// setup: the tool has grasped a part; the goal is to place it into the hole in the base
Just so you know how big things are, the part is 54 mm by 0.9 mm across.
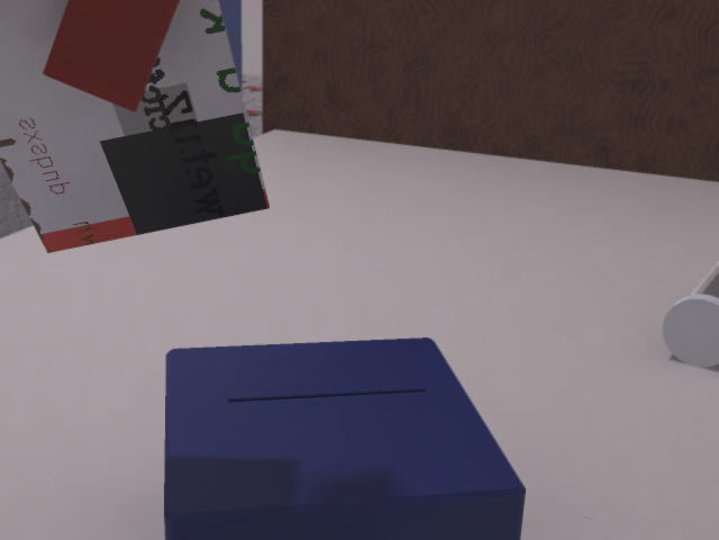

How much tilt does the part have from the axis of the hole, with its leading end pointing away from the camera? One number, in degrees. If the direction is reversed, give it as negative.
27
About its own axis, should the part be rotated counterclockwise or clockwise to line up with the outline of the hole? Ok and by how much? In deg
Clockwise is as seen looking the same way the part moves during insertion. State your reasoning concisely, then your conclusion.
Across its leading end, its midline runs from (53,251) to (264,208)
Matched to the hole, that would run from (53,253) to (263,206)
So it's rolled about 2° clockwise
Answer: counterclockwise, 2 degrees
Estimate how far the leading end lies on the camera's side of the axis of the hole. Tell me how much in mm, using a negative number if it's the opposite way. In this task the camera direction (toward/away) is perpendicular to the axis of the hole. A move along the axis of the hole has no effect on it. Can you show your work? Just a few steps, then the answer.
Leading end at (159,230), hole at (329,394)
Gap along the axis ≈ 50.3 mm
Pushed straight in, it lands at (166,416)
Its miss has a component of 17.8 px toward the camera
Scale that way ≈ 1.79 px/mm
Offset = 17.8 / 1.79 = 9.9 mm
Answer: 9.9
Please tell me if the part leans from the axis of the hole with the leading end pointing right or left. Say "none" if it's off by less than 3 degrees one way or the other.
right
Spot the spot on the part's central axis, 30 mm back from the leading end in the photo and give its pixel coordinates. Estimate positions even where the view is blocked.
(122,132)
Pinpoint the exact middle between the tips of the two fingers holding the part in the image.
(96,82)
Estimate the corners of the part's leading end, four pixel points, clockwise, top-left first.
(53,250), (264,207), (264,210), (53,252)
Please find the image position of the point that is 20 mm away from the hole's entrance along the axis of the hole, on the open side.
(331,327)
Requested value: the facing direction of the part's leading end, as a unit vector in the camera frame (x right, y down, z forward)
[0.11, 0.67, 0.73]
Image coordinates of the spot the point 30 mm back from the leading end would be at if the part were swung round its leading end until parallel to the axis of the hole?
(154,105)
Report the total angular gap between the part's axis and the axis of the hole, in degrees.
29 degrees
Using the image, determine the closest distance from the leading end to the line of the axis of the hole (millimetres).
44.0 mm
